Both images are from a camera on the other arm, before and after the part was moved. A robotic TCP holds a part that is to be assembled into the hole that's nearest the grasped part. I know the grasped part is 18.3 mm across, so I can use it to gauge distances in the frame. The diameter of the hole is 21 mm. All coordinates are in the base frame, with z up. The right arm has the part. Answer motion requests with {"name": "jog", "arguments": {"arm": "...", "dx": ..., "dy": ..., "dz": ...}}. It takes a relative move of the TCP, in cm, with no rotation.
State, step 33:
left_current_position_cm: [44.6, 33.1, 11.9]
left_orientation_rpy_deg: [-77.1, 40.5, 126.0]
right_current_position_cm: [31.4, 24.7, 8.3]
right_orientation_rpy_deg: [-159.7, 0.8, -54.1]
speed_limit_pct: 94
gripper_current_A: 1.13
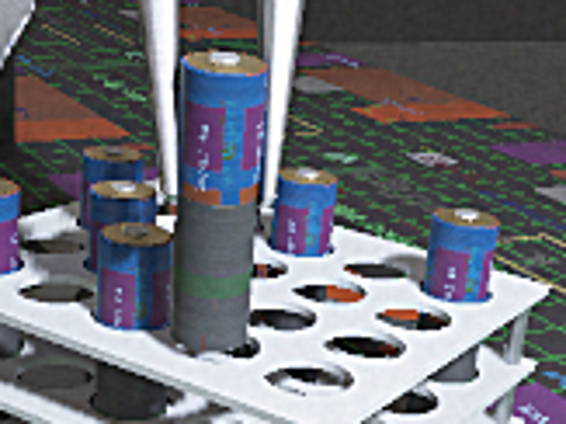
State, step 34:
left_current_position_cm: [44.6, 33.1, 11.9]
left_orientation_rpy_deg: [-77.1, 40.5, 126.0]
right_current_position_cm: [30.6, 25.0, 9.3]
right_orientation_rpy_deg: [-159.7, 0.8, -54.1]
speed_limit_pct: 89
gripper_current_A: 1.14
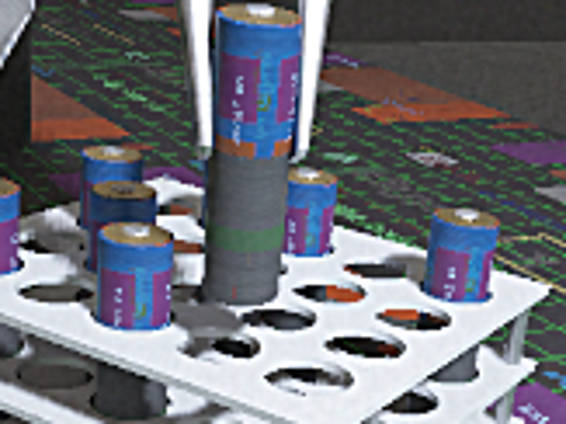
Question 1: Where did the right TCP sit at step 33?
[31.4, 24.7, 8.3]

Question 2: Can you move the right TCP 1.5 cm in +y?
{"name": "jog", "arguments": {"arm": "right", "dx": 0.0, "dy": 1.5, "dz": 0.0}}
